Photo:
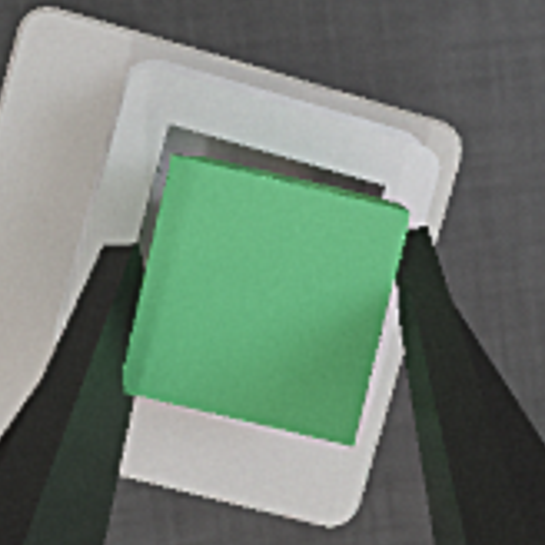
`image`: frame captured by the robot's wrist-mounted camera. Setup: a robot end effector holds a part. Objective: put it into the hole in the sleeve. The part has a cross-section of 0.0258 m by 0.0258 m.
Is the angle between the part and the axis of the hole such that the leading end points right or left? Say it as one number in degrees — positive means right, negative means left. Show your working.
Leading end at (281, 274)
30 mm back along its center line: (267, 297)
If it were straight, that would be at (301, 306)
The difference has a component of 33.9 px left
At about 9.09 px/mm, that's 33.9 / 9.09 = 3.7 mm
Its back end leans asin(3.7 / 30) = 7° that way, so its leading end points right
Answer: 7
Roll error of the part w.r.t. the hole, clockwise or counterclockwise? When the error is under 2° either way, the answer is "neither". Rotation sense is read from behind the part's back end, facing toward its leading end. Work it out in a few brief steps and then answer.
Across its leading end, its midline runs from (187, 252) to (376, 297)
Matched to the hole, that would run from (188, 247) to (375, 301)
So it's rolled about 3° counterclockwise
Answer: Counterclockwise
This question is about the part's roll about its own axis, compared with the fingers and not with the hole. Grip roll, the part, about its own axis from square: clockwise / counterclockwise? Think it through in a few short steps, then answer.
Across its leading end, its midline runs from (187, 252) to (376, 297)
Square in the fingers, that would run from (184, 280) to (378, 269)
So it's rolled about 17° clockwise
Answer: Clockwise
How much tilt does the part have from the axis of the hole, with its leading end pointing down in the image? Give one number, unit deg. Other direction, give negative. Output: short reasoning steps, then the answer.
Leading end at (281, 274)
30 mm back along its center line: (267, 297)
If it were straight, that would be at (301, 306)
The difference has a component of 9.8 px up in the image
At about 9.02 px/mm, that's 9.8 / 9.02 = 1.1 mm
Its back end leans asin(1.1 / 30) = 2° that way, so its leading end points down in the image
Answer: 2
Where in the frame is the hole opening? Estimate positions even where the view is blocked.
(248, 263)
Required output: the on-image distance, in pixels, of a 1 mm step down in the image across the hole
7.3
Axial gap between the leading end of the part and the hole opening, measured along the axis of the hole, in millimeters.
Hard to tell when looking along the axis: probably 0 to 17 mm. A look from the side would settle it.
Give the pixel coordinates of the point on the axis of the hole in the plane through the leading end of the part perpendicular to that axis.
(249, 266)
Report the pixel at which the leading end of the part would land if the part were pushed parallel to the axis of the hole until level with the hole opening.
(279, 271)
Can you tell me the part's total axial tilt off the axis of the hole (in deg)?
7
